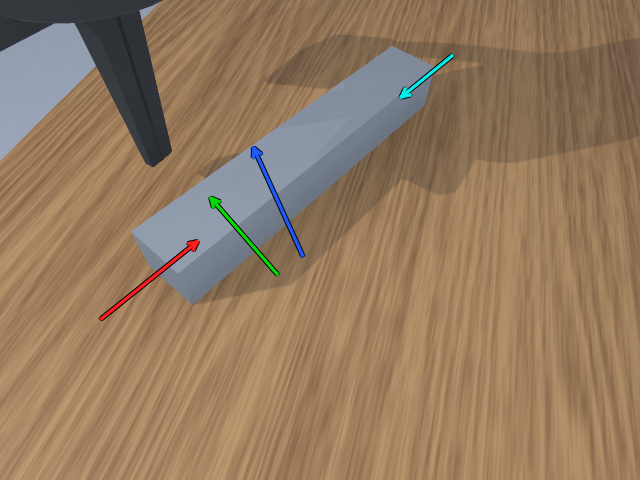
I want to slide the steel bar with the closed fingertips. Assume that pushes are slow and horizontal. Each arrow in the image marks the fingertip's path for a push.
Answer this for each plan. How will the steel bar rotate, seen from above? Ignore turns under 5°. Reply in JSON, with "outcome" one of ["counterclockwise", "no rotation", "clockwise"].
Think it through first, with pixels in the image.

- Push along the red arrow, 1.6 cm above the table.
Center of mass: (307, 155)
Path: (101, 318) to (197, 241)
The line of the push goes through the center of mass.
That leaves almost no lever to turn it.
Answer: {"outcome": "no rotation"}
